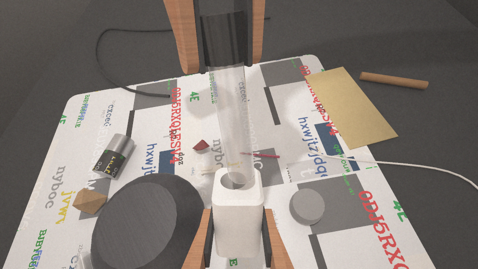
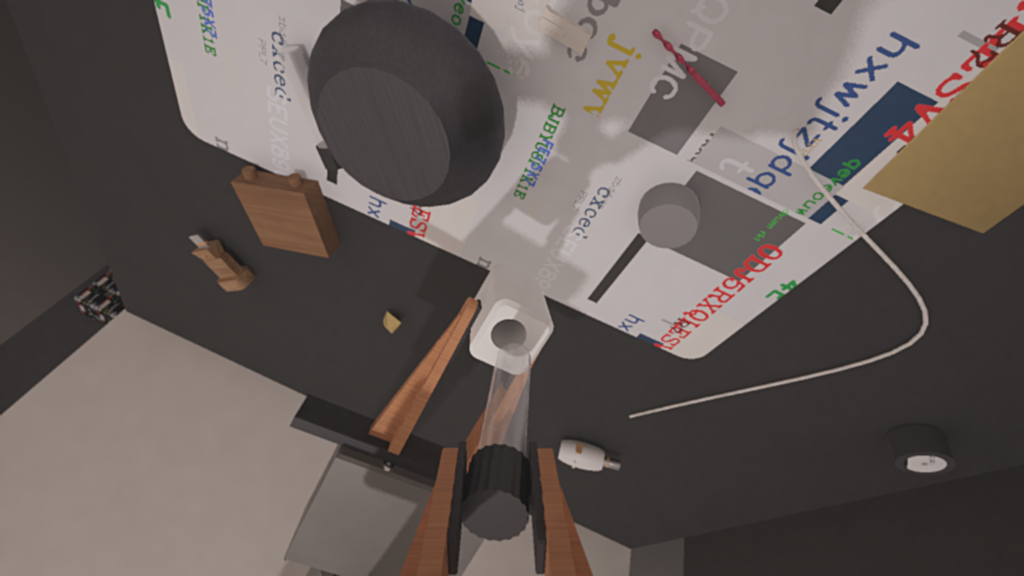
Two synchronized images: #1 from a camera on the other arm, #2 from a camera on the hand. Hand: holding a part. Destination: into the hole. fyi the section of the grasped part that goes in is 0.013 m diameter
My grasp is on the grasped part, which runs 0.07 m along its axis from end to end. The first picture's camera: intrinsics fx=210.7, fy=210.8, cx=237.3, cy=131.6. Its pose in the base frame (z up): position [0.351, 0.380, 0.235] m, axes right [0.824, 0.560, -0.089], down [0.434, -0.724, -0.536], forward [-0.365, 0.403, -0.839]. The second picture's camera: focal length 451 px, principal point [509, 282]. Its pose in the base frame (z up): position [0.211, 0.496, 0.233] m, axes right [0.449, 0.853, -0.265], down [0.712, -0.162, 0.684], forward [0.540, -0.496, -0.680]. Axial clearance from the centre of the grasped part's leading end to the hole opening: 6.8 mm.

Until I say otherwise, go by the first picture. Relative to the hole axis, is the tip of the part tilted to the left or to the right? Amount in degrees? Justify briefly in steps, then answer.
Tip at [241, 175]
50 mm back along its center line: [227, 76]
If it were straight, that would be at [242, 73]
The difference has a component of 15.2 px to the left
At about 2.64 px/mm, that's 15.2 / 2.64 = 5.8 mm
Its back end leans asin(5.8 / 50) = 7° that way, so its tip points to the right
So: 7° right

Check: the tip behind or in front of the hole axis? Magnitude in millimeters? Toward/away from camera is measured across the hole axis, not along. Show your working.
The first picture: tip at [241, 175], hole at [233, 180]
The second picture: tip at [513, 357], hole at [508, 335]
Let g be the gap along the axis, d the offset away from the first picture's camera, and s the offset to the right in the first picture
s ≈ 4.2 mm
In the first picture it looks 2.3 mm out along the axis: 0.75 g + 0.66 d - 0.02 s = 2.3
In the second picture it looks 8.5 mm out along the axis: 0.48 g - 0.72 d + 0.5 s = 8.5
Solving: g = 6.9 mm, d = -4.3 mm
So: 4.3 mm in front

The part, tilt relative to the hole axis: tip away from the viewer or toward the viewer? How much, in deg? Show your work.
Tip at [241, 175]
50 mm back along its center line: [227, 76]
If it were straight, that would be at [242, 73]
The difference has a component of 1.9 px toward the viewer
At about 0.62 px/mm, that's 1.9 / 0.62 = 3.1 mm
Its back end leans asin(3.1 / 50) = 4° that way, so its tip points away from the viewer
So: 4° away
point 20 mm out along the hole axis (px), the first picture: [233, 148]
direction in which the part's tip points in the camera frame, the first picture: [0.12, 0.84, 0.52]
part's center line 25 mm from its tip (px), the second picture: [508, 397]
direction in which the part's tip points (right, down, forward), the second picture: [0.07, -0.37, 0.93]
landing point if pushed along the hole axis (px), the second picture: [512, 348]
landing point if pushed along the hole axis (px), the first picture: [241, 185]
